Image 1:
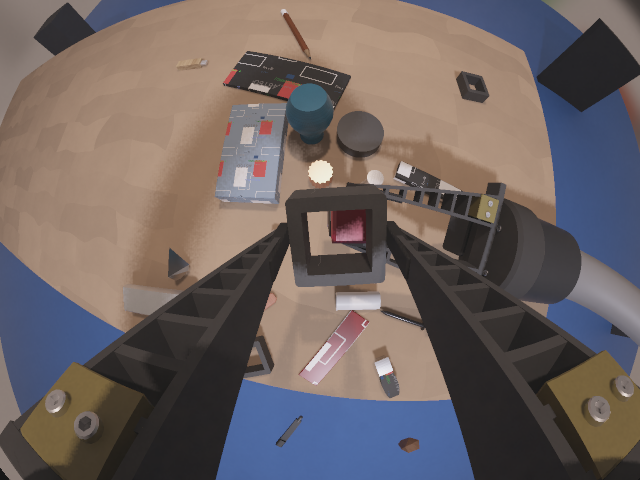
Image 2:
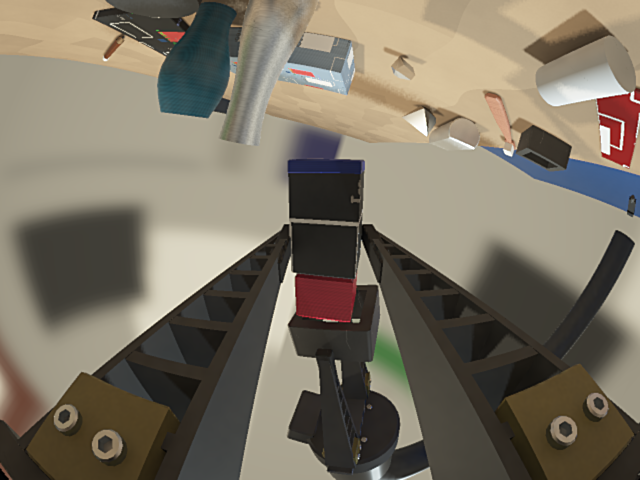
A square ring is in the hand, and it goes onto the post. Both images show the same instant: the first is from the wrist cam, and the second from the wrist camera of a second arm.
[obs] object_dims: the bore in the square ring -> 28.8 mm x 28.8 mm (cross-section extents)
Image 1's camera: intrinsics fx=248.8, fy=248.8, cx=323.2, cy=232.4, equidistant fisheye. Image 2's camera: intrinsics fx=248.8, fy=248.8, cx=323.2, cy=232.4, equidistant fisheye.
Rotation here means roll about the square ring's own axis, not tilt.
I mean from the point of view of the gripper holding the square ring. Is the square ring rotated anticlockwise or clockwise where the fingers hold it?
Anticlockwise
